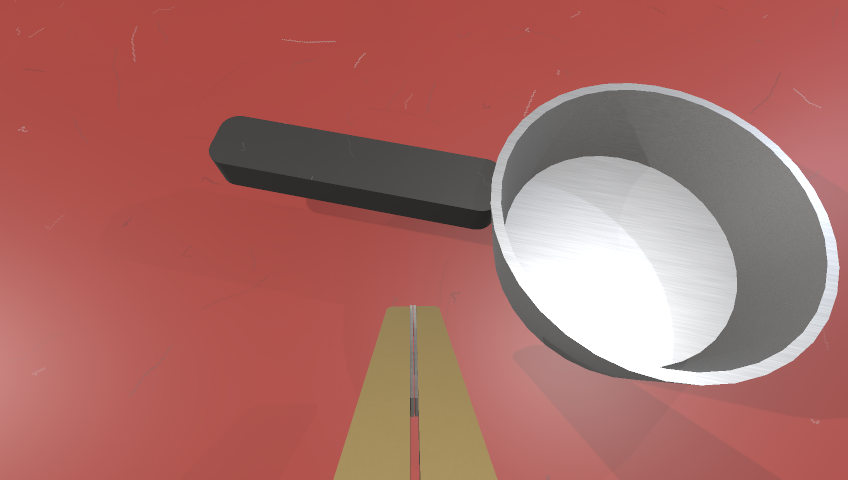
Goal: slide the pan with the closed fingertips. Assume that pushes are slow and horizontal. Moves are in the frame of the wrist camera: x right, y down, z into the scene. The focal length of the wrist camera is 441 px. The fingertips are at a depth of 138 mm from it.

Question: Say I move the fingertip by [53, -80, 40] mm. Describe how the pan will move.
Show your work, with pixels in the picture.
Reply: The push goes from [413, 313] to [547, 98].
In the picture, it goes mostly up.
The center of mass is at [603, 234]. Projected to the push's height, it's at [621, 213].
The push's line passes left of the center of mass.
Pushing up, left of the center of mass, turns it clockwise.
Answer: It slides, and turns clockwise by about 40° (seen from above).
